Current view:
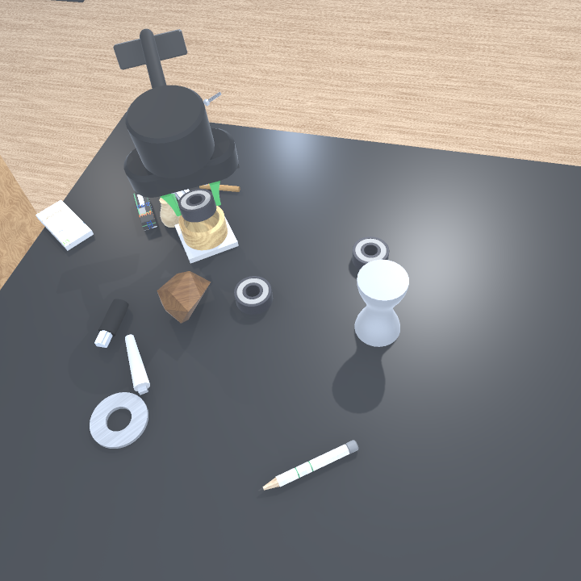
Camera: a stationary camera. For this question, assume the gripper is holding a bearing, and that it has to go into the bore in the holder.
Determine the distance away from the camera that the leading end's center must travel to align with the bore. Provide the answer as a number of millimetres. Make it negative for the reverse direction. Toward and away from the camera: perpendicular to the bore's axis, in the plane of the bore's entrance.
-5.5
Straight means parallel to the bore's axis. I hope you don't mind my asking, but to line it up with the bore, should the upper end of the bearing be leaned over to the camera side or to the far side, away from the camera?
Camera side
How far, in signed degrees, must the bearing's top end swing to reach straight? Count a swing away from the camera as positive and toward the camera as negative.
-7.3°
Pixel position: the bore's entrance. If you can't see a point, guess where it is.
(201,219)
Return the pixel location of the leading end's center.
(199,210)
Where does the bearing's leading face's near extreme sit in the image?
(202,221)
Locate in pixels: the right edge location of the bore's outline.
(218,214)
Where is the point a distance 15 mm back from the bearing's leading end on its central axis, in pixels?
(195,200)
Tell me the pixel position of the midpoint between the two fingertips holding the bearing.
(198,208)
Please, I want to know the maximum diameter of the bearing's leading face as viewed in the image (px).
36 px
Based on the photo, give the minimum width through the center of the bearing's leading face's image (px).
21 px
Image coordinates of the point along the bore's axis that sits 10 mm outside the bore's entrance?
(199,212)
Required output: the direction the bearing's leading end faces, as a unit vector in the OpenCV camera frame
[0.13, 0.67, 0.73]
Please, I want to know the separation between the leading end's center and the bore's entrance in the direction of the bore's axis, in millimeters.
8.2 mm
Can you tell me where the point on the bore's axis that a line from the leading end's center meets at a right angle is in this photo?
(200,214)
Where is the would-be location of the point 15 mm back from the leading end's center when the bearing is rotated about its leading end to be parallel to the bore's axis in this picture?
(196,201)
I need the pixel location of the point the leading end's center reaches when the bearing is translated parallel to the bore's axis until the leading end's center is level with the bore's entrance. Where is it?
(200,215)
